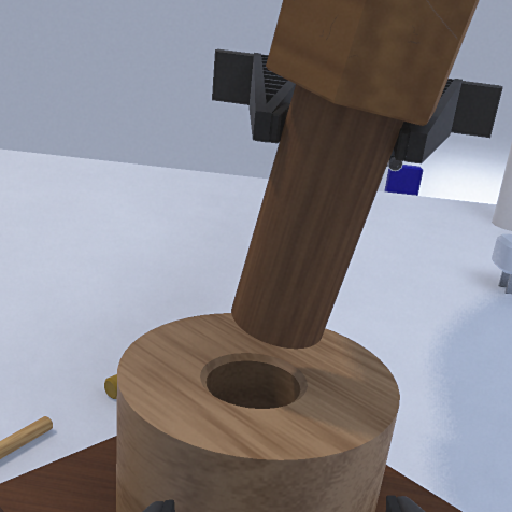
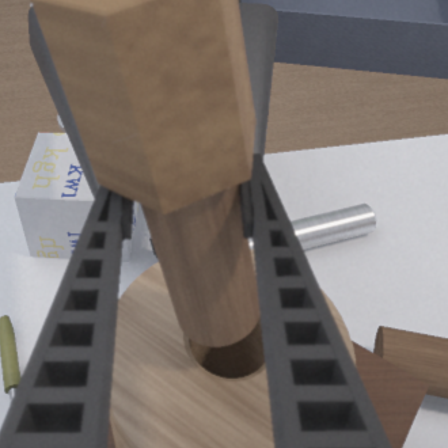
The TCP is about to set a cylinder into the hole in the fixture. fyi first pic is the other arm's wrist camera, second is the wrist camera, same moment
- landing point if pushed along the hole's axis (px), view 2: (216, 340)
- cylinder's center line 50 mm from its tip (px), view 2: (181, 159)
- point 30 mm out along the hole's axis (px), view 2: (235, 268)

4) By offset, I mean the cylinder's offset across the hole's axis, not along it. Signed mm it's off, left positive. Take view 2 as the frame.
3 mm
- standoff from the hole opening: 15 mm
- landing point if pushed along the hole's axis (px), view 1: (270, 378)
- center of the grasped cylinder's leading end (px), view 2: (218, 308)
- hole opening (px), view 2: (229, 335)
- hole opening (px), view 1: (254, 378)

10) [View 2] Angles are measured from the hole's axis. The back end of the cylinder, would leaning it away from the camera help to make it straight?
No

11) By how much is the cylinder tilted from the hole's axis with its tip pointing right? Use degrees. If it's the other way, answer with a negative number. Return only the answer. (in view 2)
+11

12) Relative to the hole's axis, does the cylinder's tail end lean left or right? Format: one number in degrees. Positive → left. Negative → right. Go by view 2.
+11
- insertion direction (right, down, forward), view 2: [0.02, 0.77, 0.64]
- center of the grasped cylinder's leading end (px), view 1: (277, 320)

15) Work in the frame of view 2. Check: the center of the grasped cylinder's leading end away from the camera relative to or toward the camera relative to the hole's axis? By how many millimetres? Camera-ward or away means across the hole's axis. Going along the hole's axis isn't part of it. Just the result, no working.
toward, 2 mm

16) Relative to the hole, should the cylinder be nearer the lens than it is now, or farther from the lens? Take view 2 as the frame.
Farther
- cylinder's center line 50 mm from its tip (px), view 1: (350, 100)
